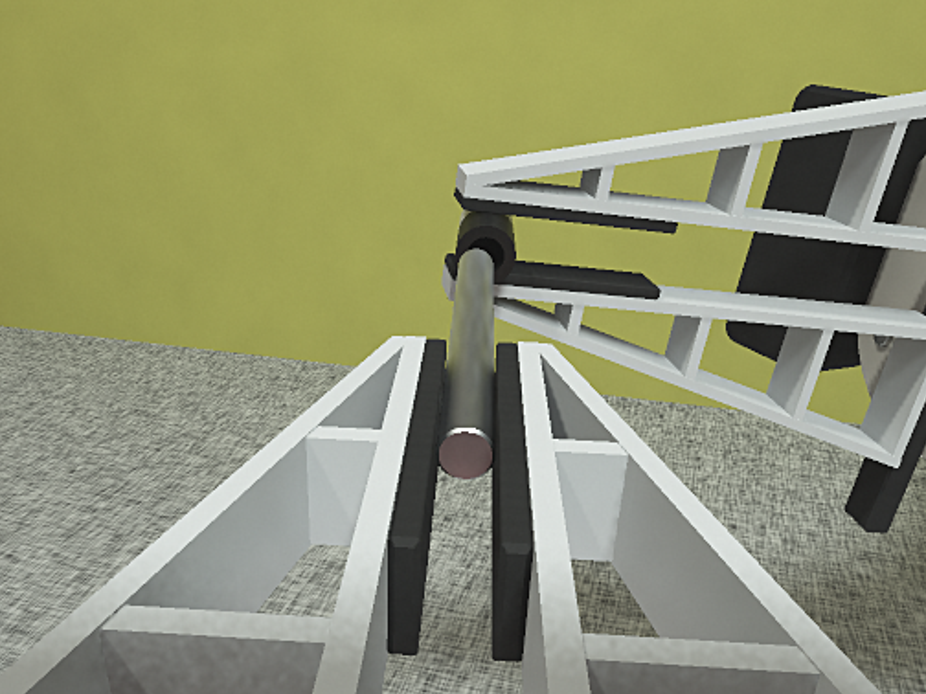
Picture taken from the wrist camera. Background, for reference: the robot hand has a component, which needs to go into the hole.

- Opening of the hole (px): (485, 256)
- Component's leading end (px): (475, 265)
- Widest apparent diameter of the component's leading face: 35 px
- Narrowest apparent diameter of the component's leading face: 34 px
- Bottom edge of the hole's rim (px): (485, 274)
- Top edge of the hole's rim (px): (486, 237)
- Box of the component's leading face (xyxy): [458, 248, 493, 282]
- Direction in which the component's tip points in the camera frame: [0.05, -0.45, 0.89]

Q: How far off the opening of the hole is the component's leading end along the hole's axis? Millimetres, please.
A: Unclear from nearly end-on: about 4 to 20 mm. A side view would settle it.

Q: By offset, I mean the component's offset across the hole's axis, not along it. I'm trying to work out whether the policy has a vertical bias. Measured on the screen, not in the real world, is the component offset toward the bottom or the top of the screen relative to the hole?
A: Top

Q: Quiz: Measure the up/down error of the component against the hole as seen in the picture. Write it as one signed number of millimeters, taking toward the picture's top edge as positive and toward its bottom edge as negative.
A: +1.1 mm

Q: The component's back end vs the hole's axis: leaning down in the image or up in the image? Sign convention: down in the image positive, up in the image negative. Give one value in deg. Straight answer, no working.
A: 0

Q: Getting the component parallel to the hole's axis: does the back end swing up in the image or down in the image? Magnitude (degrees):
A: 0 deg
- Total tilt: 0 deg
